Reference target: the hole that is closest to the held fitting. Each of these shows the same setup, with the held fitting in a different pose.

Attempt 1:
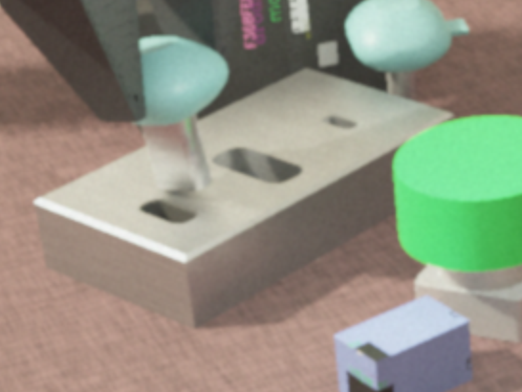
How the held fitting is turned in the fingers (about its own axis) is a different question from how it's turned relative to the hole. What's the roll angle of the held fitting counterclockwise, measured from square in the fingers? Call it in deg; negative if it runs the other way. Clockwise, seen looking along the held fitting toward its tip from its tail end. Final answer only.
0.0
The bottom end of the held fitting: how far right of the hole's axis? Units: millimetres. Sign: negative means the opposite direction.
6
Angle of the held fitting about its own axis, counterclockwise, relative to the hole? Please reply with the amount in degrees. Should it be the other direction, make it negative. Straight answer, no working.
8.5
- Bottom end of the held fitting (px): (185, 185)
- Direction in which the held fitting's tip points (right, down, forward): [0.16, 0.89, 0.42]

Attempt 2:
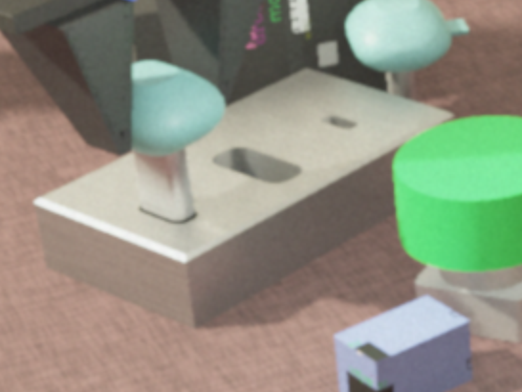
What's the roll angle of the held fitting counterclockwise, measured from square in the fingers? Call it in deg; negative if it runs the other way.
0.0
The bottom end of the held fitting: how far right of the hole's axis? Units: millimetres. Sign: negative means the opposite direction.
0
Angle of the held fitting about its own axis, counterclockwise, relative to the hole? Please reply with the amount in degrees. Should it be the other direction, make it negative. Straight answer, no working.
0.0
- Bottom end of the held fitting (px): (168, 210)
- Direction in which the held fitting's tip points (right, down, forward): [0.03, 0.85, 0.53]

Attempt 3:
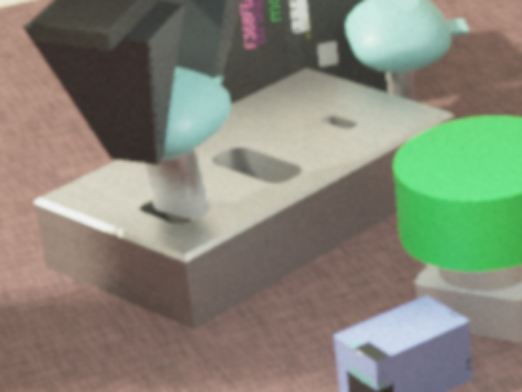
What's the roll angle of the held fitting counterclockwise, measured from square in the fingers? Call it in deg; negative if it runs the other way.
-18.8
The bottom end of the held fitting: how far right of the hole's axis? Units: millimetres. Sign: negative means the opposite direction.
5
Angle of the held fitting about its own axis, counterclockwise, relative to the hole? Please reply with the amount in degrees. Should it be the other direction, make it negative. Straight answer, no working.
5.5
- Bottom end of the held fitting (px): (182, 208)
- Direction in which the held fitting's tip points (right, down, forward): [0.10, 0.79, 0.60]

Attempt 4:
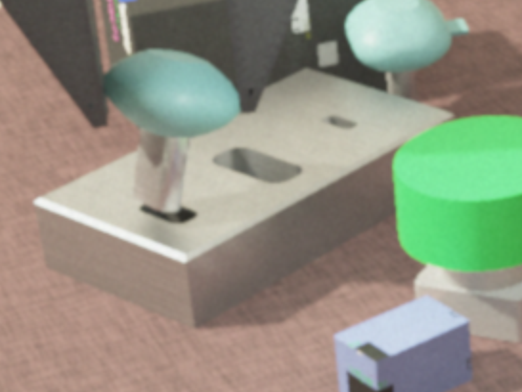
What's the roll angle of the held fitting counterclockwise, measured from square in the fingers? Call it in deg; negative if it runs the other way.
33.1
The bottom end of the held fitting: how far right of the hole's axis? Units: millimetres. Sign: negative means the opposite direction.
-4
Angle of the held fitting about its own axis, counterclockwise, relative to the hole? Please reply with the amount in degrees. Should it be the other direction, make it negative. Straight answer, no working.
-11.3
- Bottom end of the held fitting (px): (155, 203)
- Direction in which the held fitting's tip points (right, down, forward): [-0.20, 0.95, 0.26]

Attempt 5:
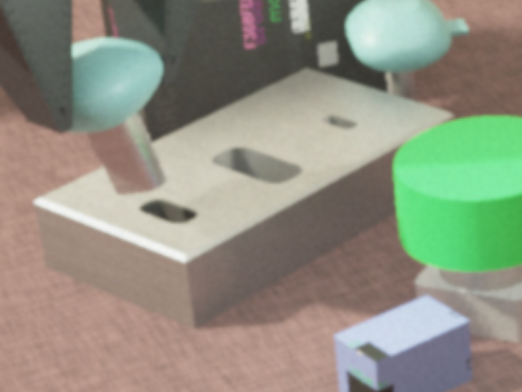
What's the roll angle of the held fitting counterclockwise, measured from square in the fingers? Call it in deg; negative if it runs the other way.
7.7
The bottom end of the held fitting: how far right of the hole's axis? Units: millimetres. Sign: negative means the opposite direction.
-7
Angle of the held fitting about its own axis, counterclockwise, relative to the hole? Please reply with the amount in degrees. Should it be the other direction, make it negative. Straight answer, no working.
8.8
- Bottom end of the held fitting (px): (142, 187)
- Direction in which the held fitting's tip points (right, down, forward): [0.34, 0.84, 0.43]

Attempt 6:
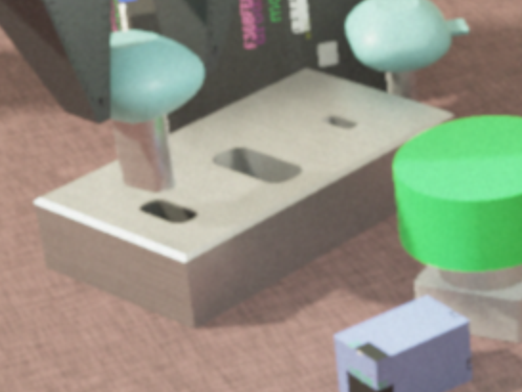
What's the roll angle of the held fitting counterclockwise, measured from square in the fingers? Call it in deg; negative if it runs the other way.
0.2
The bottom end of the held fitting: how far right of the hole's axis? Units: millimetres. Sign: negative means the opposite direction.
-5
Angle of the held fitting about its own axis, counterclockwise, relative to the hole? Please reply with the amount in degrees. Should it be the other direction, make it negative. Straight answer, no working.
0.0
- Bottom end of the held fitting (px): (149, 185)
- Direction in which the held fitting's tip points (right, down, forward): [0.07, 0.90, 0.42]

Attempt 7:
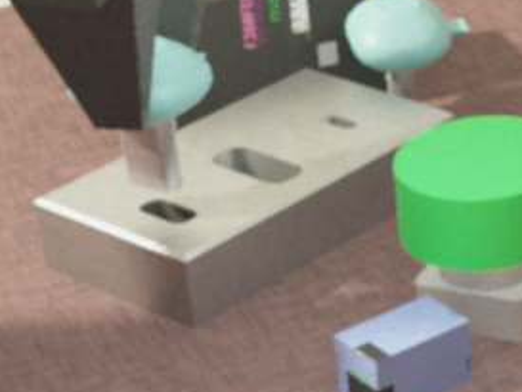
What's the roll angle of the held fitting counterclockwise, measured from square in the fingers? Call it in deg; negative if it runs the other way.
-22.6
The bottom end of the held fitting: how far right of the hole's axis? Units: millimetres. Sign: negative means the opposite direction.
-3
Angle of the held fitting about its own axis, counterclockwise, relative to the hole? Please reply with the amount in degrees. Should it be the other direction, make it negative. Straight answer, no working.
6.1
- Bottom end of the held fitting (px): (155, 183)
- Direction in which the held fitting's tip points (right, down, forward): [0.05, 0.86, 0.51]

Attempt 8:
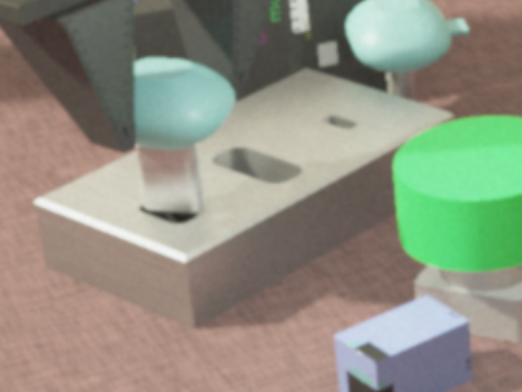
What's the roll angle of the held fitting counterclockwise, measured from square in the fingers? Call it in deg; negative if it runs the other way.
27.7
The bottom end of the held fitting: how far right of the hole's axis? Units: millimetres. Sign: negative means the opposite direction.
2
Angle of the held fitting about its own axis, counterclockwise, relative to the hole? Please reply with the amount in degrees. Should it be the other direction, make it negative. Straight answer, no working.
27.8
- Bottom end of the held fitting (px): (173, 205)
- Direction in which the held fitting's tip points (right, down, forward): [-0.01, 0.86, 0.52]
